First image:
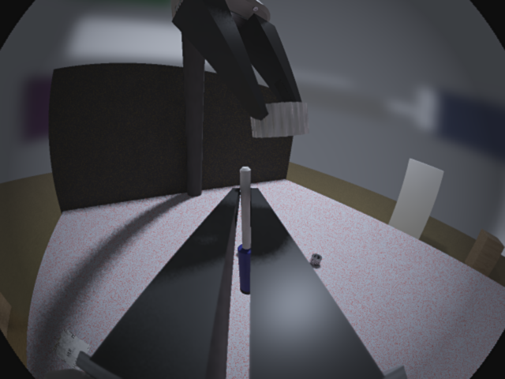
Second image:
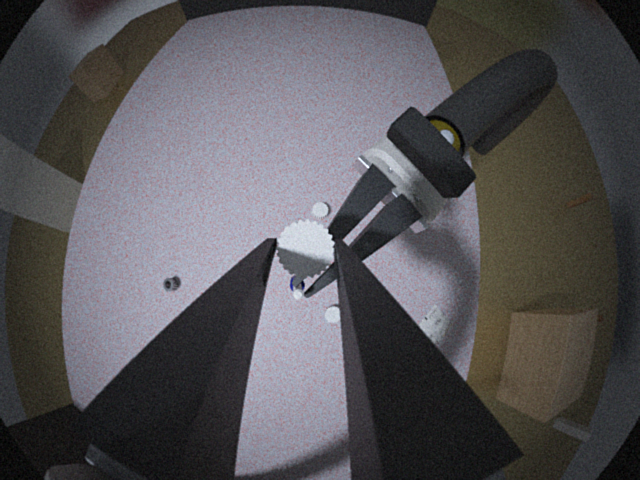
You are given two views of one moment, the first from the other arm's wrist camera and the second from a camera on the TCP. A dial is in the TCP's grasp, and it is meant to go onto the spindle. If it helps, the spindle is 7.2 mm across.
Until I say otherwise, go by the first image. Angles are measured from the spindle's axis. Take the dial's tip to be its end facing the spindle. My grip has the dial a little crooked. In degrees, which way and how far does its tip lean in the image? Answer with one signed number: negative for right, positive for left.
-6°

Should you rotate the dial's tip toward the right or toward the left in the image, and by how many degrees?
Toward the left, 6°

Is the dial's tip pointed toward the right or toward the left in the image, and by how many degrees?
Toward the right, 6°

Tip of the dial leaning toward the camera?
No

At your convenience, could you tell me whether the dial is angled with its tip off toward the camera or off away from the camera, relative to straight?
Away

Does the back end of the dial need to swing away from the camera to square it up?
Yes

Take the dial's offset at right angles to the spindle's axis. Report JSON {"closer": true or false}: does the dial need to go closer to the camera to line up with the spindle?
{"closer": false}

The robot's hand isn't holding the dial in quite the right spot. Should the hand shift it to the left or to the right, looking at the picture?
It should shift it to the left.
